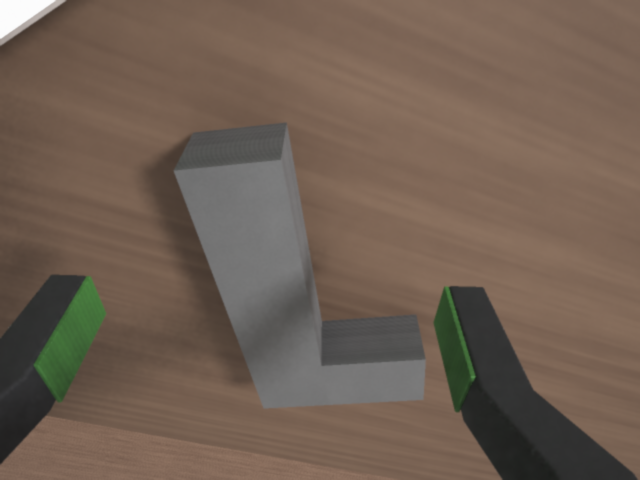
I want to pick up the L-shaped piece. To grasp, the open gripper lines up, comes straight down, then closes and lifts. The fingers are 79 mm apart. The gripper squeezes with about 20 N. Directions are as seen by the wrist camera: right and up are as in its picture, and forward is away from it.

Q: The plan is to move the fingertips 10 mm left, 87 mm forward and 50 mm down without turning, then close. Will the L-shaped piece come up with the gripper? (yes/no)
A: no
